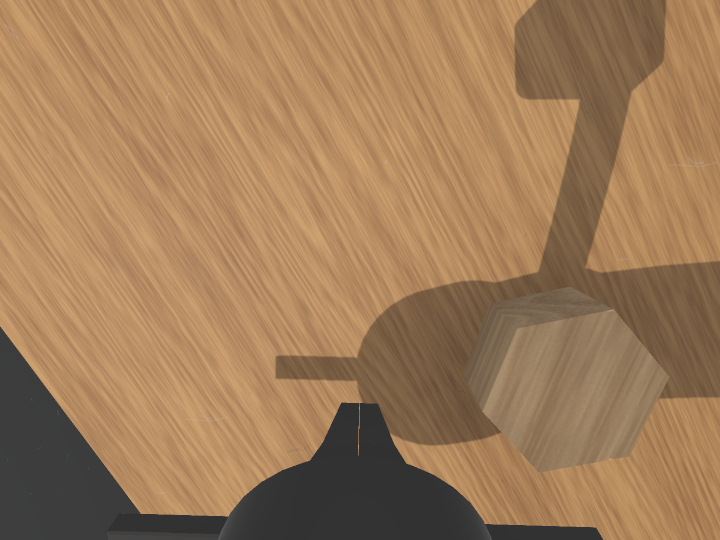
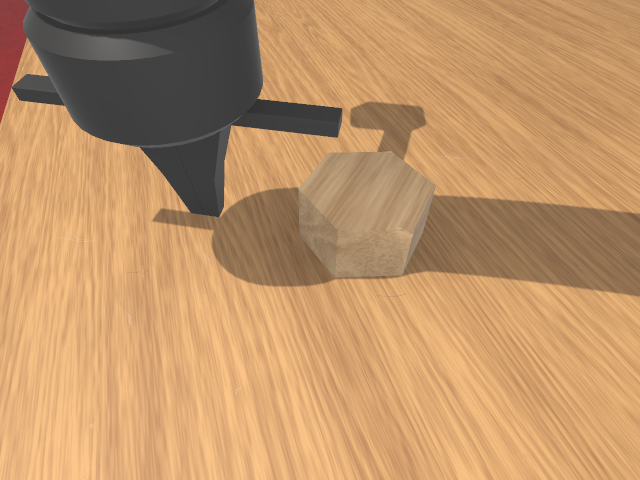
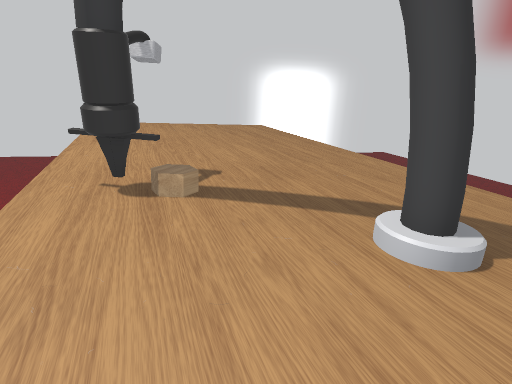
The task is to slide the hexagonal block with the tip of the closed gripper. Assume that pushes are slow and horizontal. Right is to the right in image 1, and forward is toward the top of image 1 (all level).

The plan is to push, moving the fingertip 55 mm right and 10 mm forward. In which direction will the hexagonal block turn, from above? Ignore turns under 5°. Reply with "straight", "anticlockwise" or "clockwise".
straight

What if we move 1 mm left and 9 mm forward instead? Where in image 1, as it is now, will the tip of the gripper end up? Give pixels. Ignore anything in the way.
(356, 385)

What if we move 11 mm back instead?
(359, 435)

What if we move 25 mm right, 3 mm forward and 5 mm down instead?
(428, 396)

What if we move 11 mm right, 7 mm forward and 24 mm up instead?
(396, 430)
